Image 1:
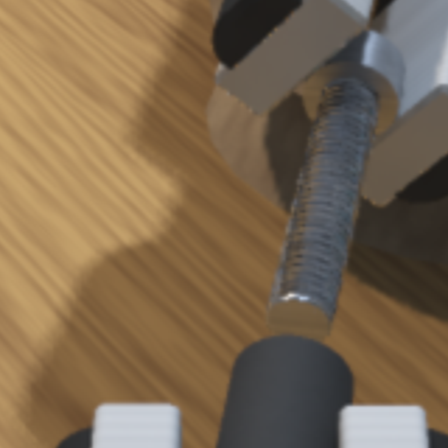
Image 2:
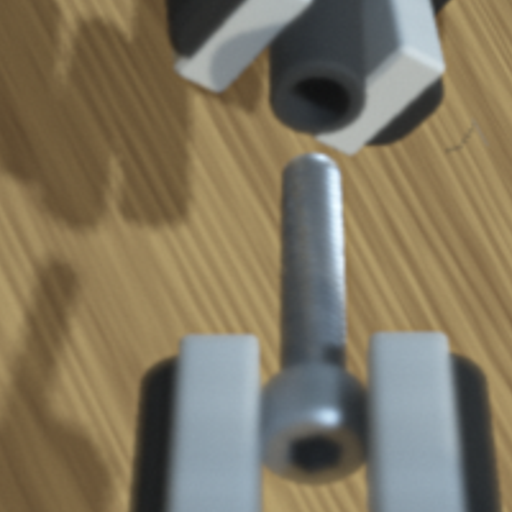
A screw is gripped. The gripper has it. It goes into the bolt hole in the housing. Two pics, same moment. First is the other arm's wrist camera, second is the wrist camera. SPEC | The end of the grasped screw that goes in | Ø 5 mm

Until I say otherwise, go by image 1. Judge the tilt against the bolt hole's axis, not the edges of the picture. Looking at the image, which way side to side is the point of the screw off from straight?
Left
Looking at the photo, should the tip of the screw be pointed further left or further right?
It should be pointed further right.
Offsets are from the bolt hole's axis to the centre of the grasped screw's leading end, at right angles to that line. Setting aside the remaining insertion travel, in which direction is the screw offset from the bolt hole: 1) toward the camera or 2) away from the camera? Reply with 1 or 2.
2
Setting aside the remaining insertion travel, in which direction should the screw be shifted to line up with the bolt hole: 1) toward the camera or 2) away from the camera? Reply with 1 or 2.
1
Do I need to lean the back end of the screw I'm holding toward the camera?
No.
